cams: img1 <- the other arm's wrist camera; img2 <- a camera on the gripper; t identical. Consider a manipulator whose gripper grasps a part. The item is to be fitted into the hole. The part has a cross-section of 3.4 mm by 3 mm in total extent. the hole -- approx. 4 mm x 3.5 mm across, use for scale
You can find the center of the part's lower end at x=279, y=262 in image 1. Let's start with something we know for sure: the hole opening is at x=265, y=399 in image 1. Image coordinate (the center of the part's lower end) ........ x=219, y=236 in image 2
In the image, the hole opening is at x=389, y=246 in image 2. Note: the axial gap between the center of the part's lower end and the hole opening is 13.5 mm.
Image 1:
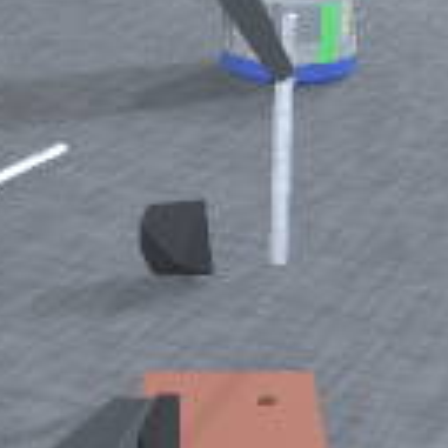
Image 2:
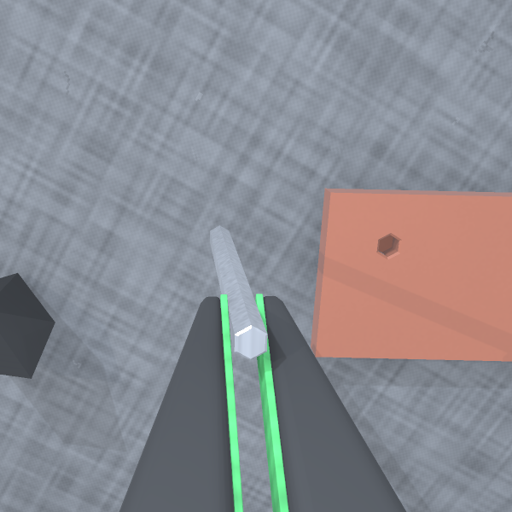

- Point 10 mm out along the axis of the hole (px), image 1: x=266, y=347
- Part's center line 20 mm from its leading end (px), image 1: x=281, y=163
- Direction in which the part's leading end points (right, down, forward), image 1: [-0.05, 0.93, 0.37]
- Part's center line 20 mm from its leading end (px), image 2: x=228, y=267
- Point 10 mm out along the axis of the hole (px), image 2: x=406, y=259
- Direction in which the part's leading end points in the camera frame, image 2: [0.00, -0.33, 0.95]
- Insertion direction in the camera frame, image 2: [0.01, -0.33, 0.95]
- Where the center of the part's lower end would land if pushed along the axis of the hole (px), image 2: x=215, y=220
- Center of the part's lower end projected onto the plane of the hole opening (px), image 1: x=277, y=328
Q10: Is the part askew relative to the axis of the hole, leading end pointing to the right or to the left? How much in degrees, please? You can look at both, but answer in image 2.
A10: 1° left
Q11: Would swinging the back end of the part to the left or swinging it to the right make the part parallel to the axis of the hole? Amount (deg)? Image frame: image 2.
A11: 1° left
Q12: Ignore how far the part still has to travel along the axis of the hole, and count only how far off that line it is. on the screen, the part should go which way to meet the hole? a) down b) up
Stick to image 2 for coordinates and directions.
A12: a
